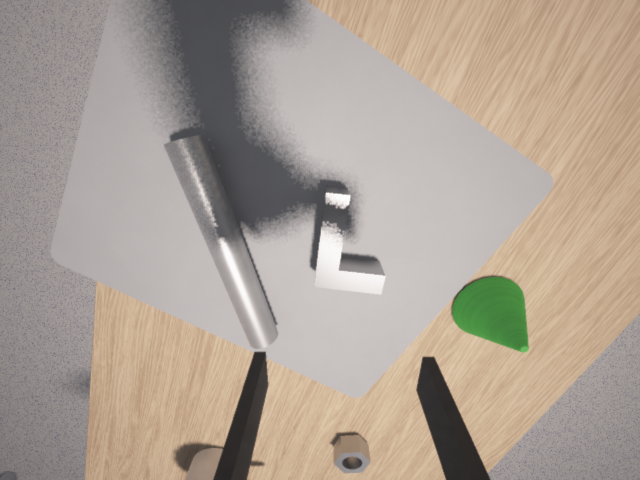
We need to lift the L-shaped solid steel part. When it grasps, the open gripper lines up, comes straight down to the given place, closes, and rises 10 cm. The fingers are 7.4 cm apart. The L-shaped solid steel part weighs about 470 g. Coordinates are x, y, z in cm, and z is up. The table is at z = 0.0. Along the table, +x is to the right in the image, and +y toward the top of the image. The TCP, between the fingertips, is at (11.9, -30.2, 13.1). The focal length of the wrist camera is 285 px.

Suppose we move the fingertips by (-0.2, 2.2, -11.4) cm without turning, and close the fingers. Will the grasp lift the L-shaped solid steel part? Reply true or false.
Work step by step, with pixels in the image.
Open fingertips: (290, 239) and (378, 241)
Their height above the table: 1.7 cm
Way in: clear.
The fingers overlap it by 1.1 cm from their tips.
Width at the pads: 2.0 cm
Once gripped, the pads press on it head-on.
Weight: about 470 g
Center of mass: (340, 250), 1.3 cm horizontally from the middle of where it's gripped
The pads can hold that.
Answer: true

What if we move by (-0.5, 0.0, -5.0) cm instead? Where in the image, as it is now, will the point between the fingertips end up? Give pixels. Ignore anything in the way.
(331, 308)

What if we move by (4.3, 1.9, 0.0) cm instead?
(436, 340)

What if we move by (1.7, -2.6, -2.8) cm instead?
(366, 365)

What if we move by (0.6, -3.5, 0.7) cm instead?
(353, 432)
